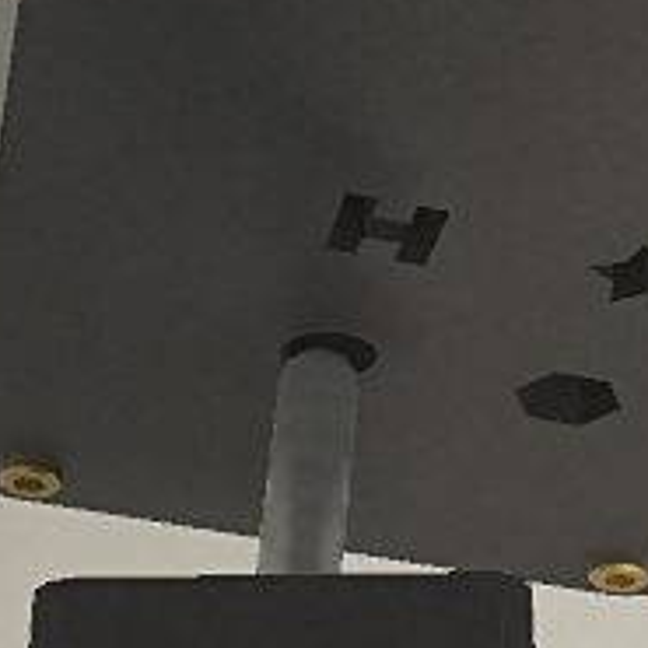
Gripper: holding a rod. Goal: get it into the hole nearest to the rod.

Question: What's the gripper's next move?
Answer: Swing the rod's tail end 4 degrees farther from the camera, pivoting on its tip. Move the rod 0.6 mm right and 0.6 mm farther from the camera. Then guide it straight in.
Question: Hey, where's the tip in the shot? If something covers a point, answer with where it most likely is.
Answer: [322, 356]
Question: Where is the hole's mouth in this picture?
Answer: [331, 359]
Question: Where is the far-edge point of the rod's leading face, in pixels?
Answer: [321, 366]
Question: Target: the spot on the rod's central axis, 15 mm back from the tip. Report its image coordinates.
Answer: [299, 565]
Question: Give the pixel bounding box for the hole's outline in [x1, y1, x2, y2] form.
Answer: [287, 335, 376, 381]
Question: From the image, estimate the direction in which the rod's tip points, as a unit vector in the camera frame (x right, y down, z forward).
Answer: [0.09, -0.79, 0.61]
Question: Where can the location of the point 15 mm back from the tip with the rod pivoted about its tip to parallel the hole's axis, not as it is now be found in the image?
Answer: [302, 574]
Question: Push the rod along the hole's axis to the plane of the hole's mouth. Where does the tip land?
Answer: [322, 353]
